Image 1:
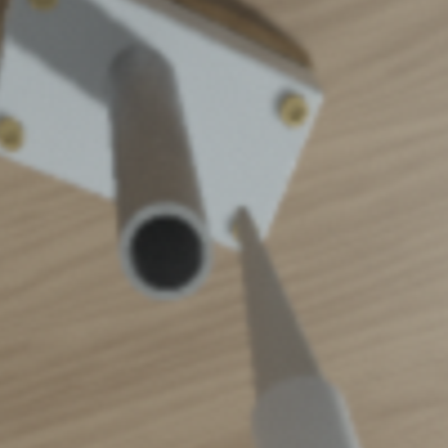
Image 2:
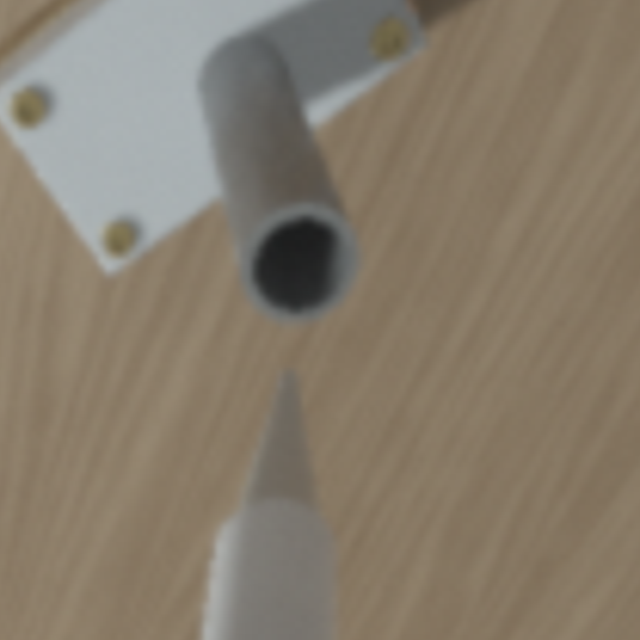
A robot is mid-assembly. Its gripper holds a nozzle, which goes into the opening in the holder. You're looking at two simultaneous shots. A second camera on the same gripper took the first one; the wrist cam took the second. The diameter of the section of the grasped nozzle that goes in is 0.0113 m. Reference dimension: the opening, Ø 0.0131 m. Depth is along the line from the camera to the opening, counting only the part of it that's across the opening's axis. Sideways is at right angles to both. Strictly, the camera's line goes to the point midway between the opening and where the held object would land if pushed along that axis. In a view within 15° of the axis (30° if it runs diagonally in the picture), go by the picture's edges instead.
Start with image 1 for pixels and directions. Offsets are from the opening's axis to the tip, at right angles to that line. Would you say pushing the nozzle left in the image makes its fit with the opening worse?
No

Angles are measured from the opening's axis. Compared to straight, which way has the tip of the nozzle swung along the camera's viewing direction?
Toward the camera

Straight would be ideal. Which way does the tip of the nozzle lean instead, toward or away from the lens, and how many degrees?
Toward the lens, 9°

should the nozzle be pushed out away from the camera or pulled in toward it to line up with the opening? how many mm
pushed out away from the camera, 4.9 mm

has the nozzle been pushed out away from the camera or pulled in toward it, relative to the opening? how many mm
pulled in toward the camera, 4.9 mm

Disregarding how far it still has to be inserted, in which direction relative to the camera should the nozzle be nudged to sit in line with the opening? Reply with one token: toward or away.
away
